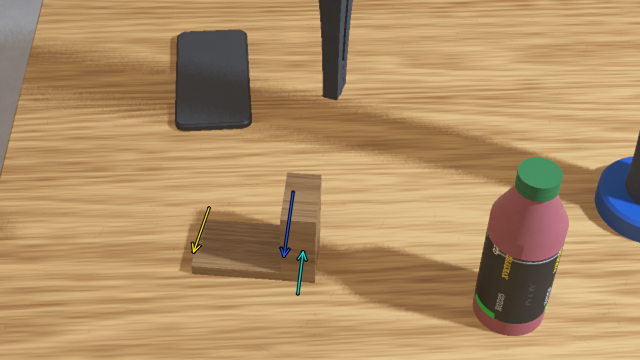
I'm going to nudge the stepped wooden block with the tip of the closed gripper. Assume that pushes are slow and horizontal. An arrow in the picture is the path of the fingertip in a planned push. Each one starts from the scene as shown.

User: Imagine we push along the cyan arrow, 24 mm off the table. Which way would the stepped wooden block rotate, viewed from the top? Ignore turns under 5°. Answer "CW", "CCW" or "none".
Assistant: CCW

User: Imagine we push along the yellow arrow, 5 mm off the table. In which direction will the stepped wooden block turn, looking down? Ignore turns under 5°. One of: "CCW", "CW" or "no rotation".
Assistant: CCW
